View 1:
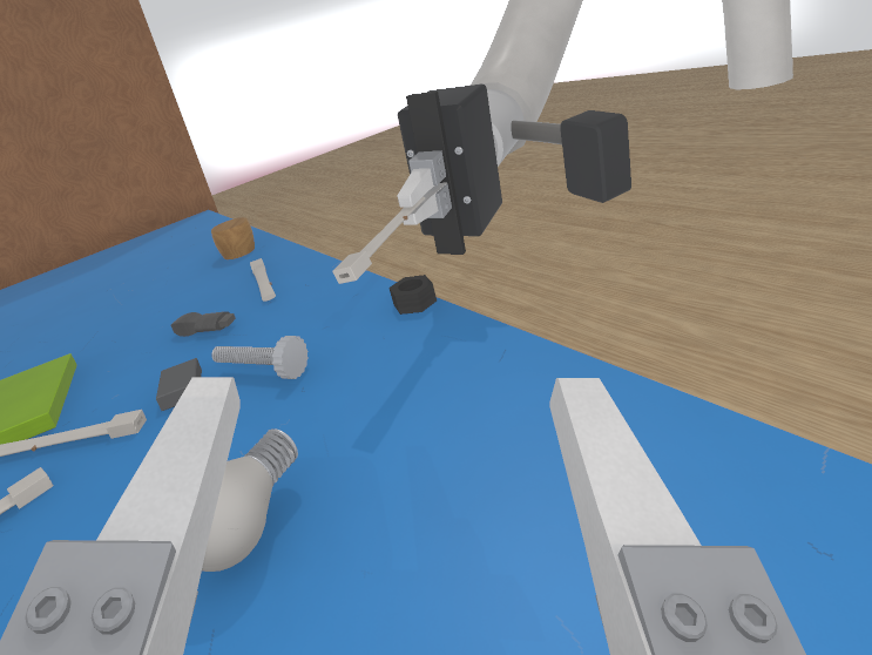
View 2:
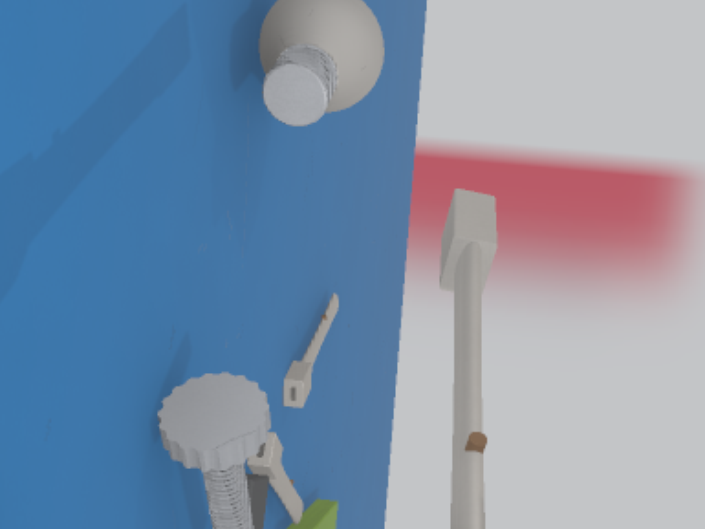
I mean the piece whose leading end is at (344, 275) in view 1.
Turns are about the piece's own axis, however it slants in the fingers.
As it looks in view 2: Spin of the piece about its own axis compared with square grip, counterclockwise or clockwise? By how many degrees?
clockwise, 14°

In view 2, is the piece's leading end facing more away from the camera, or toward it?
away

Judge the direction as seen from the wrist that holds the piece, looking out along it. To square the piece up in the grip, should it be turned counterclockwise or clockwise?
counterclockwise

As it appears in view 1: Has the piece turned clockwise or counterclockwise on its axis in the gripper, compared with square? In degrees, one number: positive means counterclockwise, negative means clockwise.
14
